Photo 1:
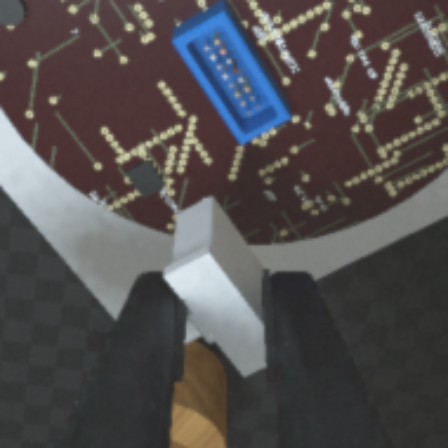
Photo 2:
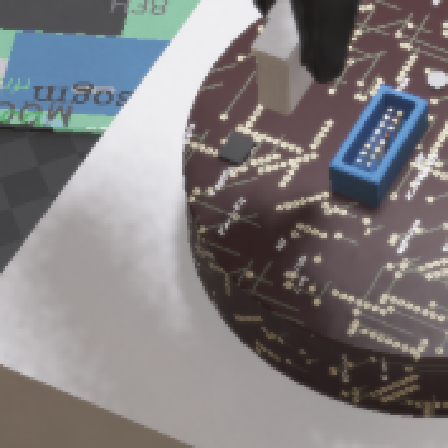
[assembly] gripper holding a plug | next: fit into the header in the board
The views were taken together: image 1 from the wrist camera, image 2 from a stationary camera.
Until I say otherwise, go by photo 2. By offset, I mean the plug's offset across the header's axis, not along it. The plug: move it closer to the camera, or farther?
Farther
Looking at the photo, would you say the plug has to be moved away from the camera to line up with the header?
Yes
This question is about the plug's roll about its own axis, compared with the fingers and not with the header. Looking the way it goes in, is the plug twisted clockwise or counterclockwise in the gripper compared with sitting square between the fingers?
It's twisted counterclockwise in the gripper.
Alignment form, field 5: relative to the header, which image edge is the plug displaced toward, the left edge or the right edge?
Left edge
